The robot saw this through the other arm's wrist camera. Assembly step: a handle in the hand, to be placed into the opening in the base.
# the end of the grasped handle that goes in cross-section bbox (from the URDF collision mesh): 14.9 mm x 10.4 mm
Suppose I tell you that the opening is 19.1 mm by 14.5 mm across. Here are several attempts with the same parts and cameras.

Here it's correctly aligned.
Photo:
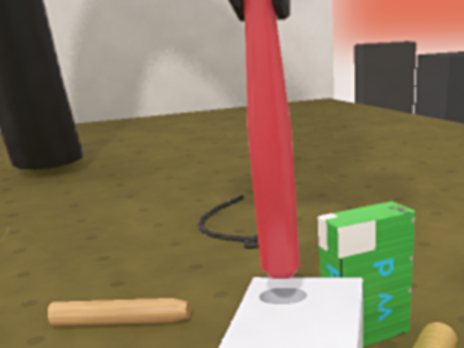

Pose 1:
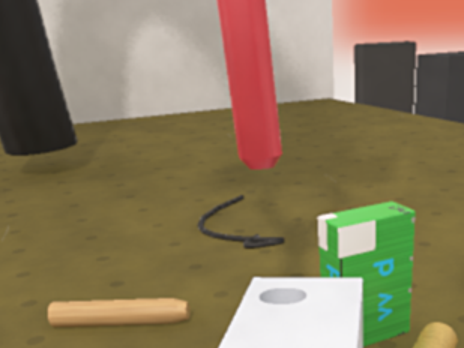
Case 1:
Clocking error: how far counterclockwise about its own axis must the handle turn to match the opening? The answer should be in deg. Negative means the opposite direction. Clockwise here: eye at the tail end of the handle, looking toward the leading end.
0
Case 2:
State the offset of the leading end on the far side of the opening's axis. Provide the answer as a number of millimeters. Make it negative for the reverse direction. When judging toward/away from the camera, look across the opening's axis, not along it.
-1
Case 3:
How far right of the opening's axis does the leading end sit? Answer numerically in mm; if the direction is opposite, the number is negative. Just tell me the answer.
-4
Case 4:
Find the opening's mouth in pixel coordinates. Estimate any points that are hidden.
(283, 295)

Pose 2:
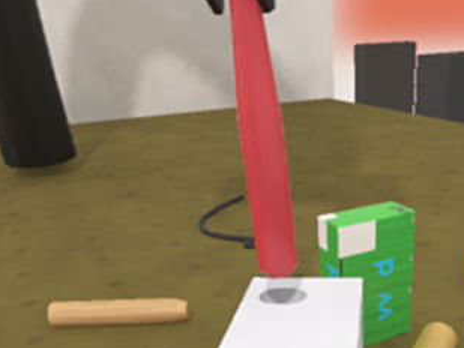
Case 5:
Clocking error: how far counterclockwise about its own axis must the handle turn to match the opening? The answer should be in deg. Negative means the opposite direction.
-30
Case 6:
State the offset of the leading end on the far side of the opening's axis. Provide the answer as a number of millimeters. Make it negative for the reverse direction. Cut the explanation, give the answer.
-3
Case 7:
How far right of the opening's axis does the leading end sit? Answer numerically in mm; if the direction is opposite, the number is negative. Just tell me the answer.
-1
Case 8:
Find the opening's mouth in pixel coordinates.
(283, 295)

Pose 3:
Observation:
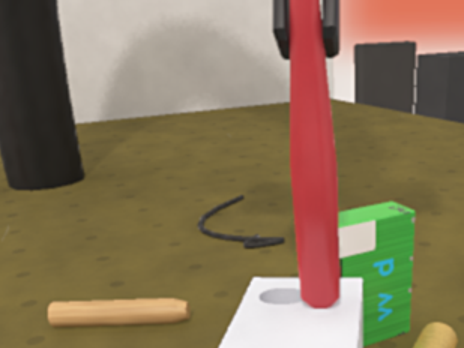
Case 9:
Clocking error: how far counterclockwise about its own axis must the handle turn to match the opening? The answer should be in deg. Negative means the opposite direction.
0
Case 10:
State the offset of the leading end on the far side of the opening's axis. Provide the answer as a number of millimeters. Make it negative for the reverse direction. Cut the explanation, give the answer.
-10
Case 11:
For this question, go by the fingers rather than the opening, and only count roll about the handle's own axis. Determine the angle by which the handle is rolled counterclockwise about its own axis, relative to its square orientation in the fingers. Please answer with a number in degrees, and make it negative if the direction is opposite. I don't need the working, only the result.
0
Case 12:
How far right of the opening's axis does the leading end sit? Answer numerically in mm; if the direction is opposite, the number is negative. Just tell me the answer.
14
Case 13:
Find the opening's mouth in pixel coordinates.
(283, 295)

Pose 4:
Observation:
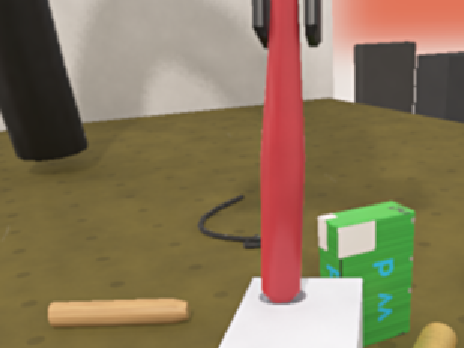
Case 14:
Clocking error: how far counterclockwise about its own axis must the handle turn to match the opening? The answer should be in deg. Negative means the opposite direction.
-22
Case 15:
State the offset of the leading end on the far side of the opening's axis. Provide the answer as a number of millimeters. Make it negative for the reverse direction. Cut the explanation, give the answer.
-5
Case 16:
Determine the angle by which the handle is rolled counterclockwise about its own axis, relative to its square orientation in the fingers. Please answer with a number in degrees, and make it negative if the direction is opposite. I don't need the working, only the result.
22
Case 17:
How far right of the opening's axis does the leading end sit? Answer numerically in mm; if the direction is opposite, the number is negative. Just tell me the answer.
-1
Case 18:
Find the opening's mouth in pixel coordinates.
(283, 295)

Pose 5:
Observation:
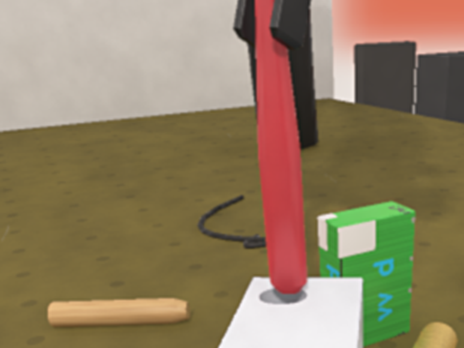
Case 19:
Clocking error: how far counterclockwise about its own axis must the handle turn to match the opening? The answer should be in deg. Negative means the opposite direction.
2
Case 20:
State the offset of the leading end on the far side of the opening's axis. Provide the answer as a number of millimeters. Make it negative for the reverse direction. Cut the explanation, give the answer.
4
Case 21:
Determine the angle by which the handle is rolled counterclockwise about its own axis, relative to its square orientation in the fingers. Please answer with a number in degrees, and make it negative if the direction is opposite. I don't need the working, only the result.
29
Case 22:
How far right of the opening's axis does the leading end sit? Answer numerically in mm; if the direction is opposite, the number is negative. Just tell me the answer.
3
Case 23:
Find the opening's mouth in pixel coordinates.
(283, 295)

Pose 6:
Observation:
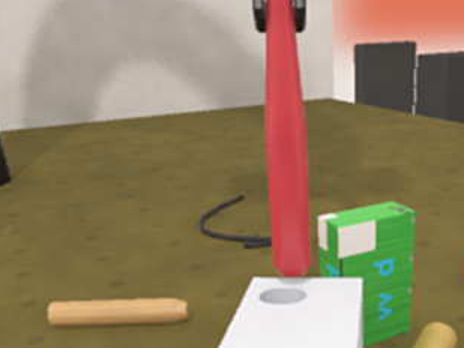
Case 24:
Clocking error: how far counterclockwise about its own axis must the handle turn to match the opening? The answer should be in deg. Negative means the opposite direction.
-9
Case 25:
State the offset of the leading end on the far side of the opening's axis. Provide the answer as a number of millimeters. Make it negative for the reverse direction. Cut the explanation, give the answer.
9
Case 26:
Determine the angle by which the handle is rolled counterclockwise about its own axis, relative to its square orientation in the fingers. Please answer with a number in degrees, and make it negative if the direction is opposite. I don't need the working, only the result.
0
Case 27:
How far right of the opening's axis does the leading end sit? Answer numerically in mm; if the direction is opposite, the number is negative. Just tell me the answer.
4
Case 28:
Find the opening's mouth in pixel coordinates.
(283, 295)

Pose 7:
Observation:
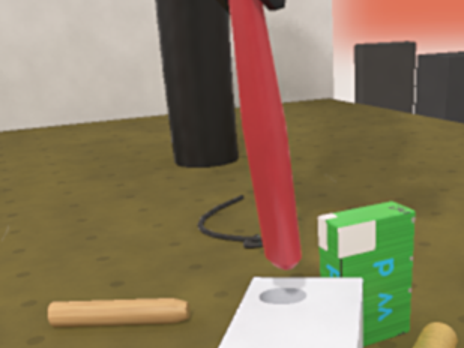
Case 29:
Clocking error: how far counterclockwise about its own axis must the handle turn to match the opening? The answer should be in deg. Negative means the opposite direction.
32
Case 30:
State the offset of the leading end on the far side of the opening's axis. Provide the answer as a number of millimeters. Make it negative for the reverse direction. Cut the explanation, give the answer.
-1
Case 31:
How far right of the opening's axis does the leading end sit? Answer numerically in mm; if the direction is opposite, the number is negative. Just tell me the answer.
2
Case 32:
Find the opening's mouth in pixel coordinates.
(283, 295)
